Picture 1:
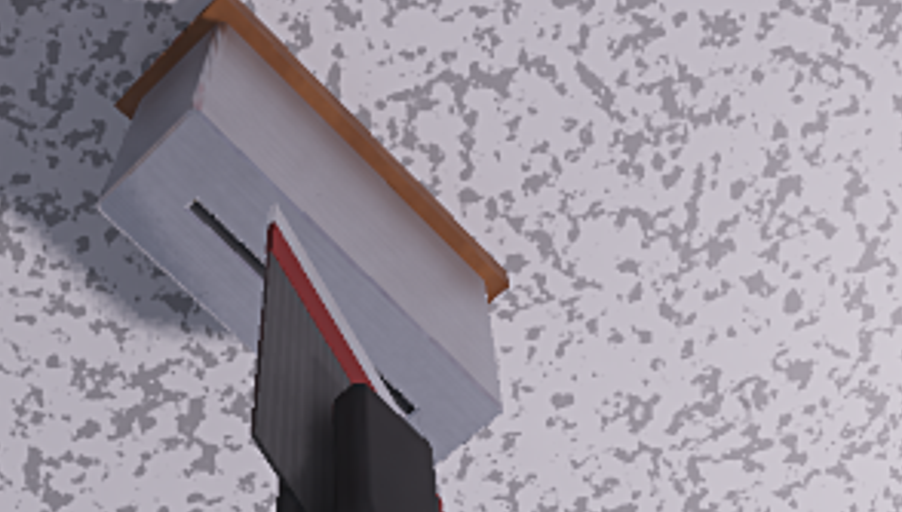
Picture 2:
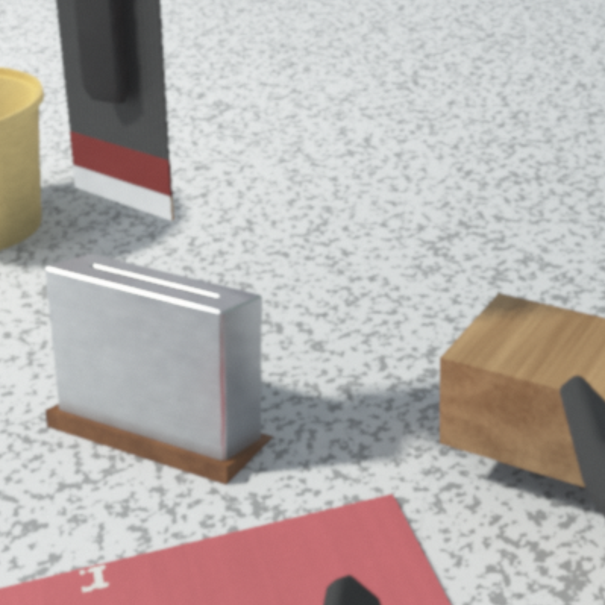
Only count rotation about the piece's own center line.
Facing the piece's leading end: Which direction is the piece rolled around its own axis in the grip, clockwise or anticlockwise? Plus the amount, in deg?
15 deg anticlockwise
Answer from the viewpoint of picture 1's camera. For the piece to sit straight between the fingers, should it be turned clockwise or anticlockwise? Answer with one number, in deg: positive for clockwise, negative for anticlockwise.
-15
